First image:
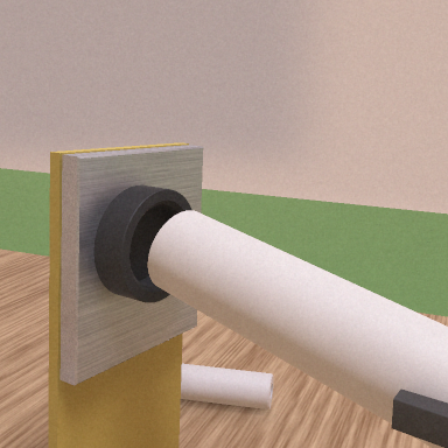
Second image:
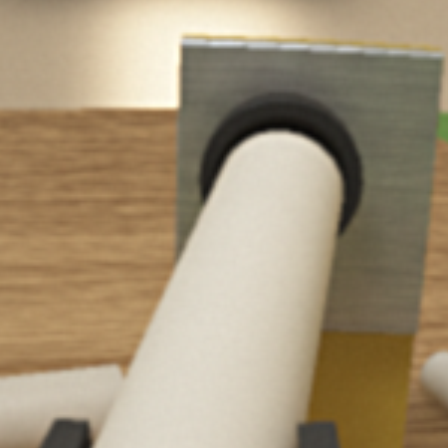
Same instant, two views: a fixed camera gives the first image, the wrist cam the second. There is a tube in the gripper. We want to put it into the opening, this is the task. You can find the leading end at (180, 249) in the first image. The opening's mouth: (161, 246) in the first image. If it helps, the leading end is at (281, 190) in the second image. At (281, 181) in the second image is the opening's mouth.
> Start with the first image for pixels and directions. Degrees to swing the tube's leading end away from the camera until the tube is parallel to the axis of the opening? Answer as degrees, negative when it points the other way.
-3
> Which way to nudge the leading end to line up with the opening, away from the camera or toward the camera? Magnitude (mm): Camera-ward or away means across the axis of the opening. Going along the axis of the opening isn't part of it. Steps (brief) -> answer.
The first image: leading end at (180, 249), opening at (161, 246)
The second image: leading end at (281, 190), opening at (281, 181)
Let g be the gap along the axis, d the offset away from the first image's camera, and s the offset downward in the first image
s ≈ 0.0 mm
In the first image it looks 7.6 mm out along the axis: 0.78 g + 0.62 d = 7.6
In the second image it looks 0.0 mm across the axis (right is positive): 0.94 d - 0.34 s = 0.0
Solving: g = 9.7 mm, d = 0.0 mm
So: 0.0 mm
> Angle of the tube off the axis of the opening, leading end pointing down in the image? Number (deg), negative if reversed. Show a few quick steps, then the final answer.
Leading end at (180, 249)
50 mm back along its center line: (273, 298)
If it were straight, that would be at (285, 272)
The difference has a component of 27.7 px down in the image
At about 2.74 px/mm, that's 27.7 / 2.74 = 10.1 mm
Its tail end leans asin(10.1 / 50) = 12° that way, so its leading end points up in the image
So: -12
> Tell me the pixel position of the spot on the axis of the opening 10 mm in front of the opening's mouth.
(180, 250)
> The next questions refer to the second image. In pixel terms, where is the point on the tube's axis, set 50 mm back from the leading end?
(253, 278)
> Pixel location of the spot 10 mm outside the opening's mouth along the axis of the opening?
(281, 190)
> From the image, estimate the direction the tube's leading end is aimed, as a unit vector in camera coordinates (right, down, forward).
[0.09, -0.45, 0.89]
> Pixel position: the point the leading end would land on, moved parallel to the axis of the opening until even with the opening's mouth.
(281, 181)
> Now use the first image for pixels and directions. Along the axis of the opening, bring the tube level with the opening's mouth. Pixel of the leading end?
(161, 246)
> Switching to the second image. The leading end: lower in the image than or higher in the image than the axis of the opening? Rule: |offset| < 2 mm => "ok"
ok
